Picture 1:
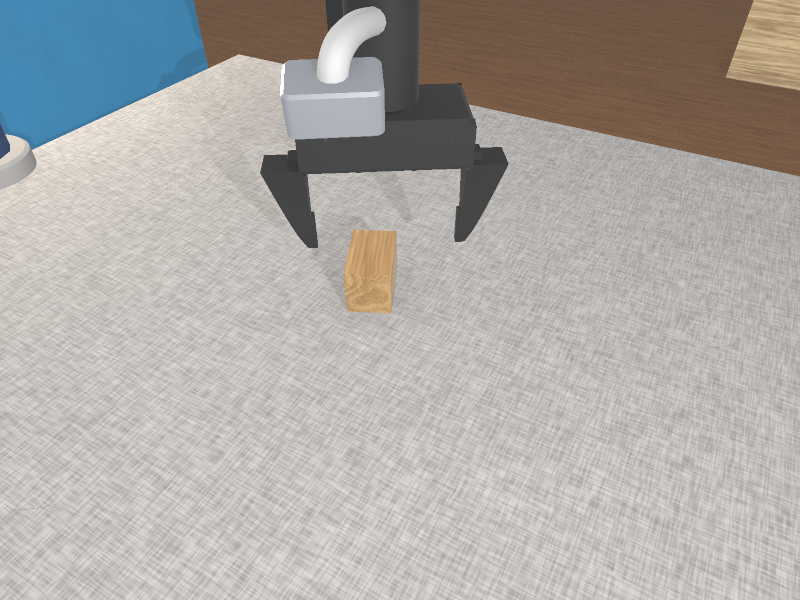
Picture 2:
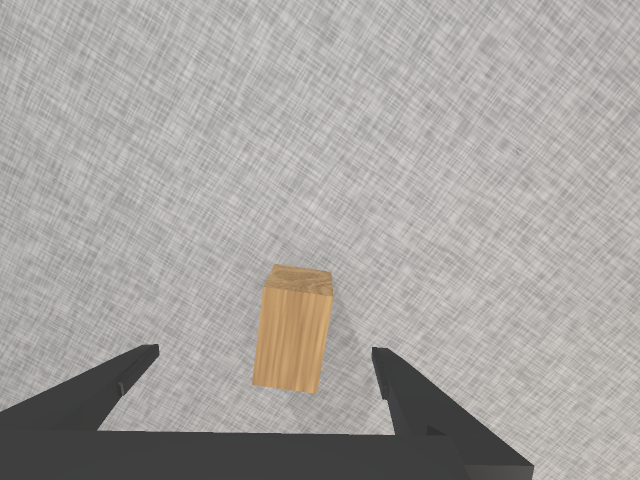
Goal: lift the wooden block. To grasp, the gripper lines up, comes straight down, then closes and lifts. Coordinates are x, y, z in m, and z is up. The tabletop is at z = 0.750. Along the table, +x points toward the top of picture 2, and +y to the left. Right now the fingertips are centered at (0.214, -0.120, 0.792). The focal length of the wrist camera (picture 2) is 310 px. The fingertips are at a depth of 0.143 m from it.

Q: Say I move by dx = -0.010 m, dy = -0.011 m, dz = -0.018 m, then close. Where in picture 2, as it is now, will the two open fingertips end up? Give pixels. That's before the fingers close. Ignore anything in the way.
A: (200, 347) and (386, 350)

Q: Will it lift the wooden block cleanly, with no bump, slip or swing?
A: Yes.
